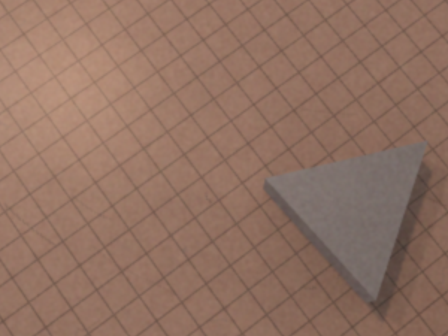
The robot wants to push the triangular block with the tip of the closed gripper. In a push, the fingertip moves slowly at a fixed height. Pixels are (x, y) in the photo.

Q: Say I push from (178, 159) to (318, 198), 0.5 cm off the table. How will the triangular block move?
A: It slides along with almost no turn.
